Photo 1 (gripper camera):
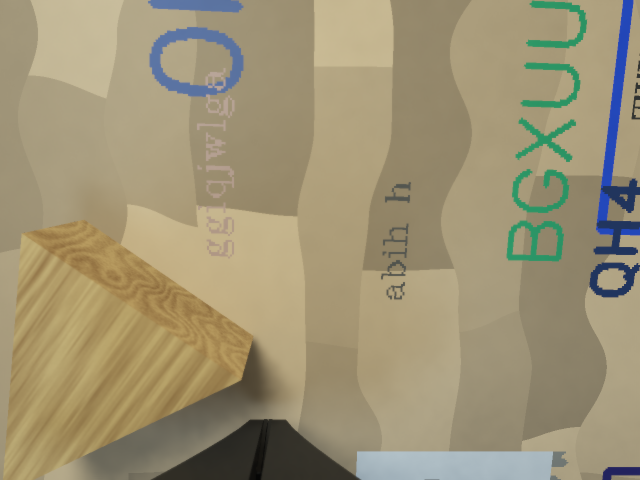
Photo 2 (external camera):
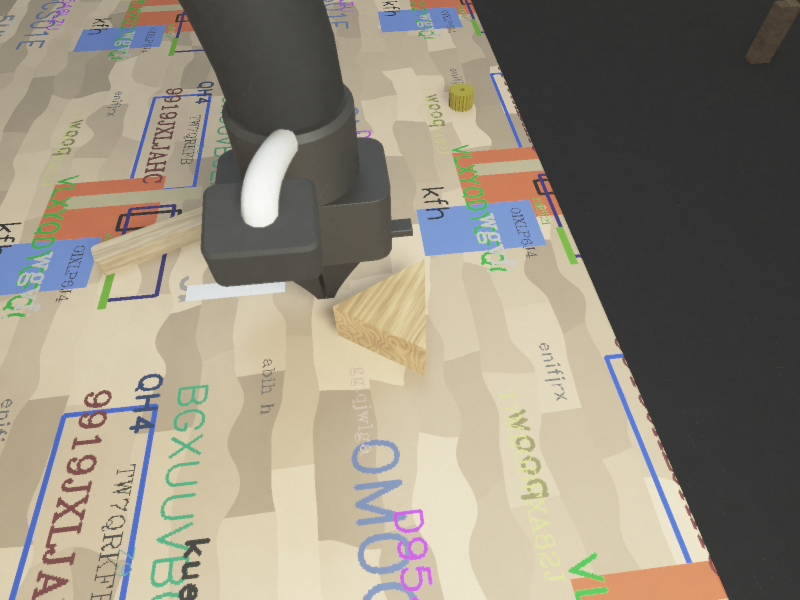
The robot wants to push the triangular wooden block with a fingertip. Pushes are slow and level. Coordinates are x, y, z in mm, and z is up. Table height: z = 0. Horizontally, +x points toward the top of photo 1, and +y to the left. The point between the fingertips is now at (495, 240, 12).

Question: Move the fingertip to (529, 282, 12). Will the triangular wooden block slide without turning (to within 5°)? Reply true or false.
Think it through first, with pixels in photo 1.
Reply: The push goes from (268, 426) to (140, 333).
In photo 1, it goes mostly left.
The center of mass is at (114, 349). Projected to the push's height, it's at (122, 341).
The push's line passes above the center of mass.
Pushing left, above the center of mass, turns it counterclockwise.
Answer: false

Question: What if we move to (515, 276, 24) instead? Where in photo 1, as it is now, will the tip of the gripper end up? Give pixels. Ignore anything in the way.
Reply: (148, 388)

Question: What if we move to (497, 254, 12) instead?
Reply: (227, 420)

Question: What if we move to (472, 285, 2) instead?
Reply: (150, 471)
